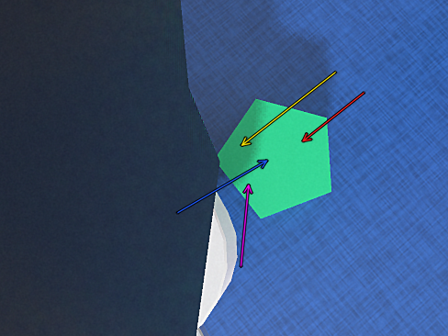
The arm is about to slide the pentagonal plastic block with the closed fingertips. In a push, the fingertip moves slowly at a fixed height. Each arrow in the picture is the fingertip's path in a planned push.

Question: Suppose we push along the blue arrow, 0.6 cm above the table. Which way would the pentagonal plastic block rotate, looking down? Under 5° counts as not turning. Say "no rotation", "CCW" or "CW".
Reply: CW
